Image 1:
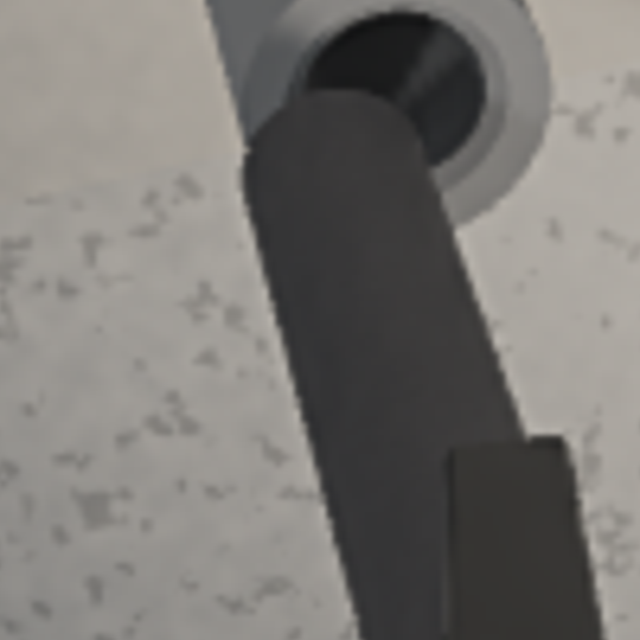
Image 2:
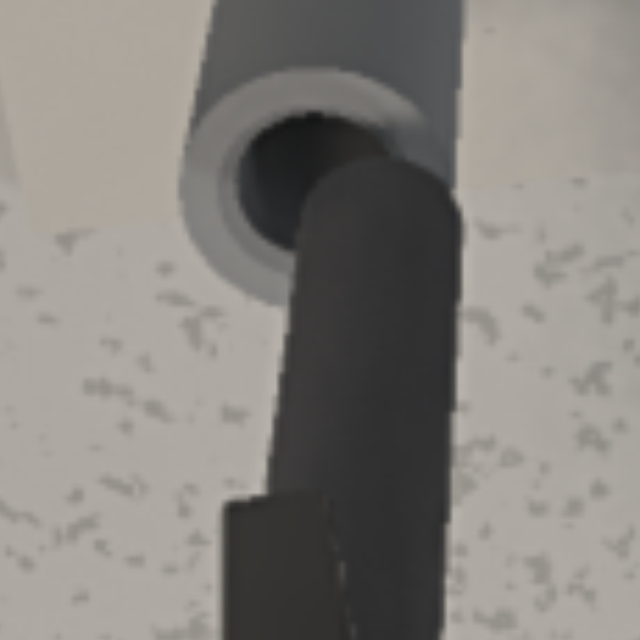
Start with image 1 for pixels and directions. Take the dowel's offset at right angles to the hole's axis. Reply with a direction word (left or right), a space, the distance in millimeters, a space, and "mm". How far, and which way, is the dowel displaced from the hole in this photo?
left 4 mm

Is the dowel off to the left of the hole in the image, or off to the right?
It's off to the left.
